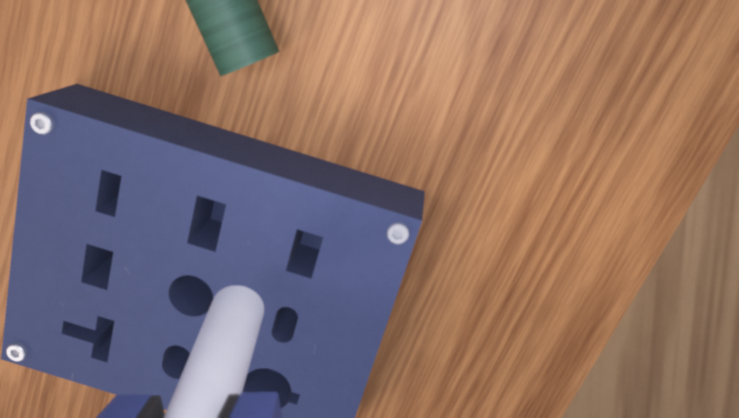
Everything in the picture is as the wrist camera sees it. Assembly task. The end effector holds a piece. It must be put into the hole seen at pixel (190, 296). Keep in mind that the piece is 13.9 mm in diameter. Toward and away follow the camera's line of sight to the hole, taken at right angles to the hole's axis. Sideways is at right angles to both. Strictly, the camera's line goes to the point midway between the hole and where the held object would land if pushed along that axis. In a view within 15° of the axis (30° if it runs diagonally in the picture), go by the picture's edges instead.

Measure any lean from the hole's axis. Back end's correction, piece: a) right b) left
b
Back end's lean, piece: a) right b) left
a
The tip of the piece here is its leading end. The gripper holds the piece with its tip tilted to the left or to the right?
The tip is tilted to the left.
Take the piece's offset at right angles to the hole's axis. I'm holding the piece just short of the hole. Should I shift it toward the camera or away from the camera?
I should shift it away from the camera.
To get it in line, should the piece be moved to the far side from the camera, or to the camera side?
To the far side from the camera, 21 mm.
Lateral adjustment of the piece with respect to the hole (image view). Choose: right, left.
Left
